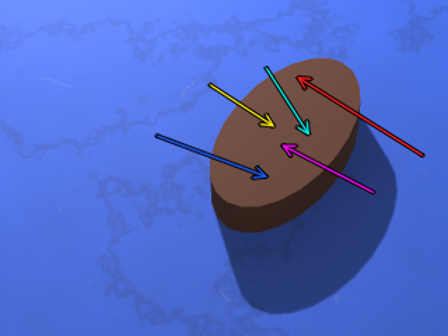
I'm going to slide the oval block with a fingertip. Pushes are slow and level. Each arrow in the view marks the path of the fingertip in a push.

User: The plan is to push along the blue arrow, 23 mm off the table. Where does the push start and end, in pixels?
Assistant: From [157, 135] to [265, 176]

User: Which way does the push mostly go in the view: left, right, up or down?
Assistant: right

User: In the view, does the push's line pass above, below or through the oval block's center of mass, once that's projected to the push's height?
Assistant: Below it

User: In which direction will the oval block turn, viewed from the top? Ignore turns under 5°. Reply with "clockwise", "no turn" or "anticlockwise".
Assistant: anticlockwise
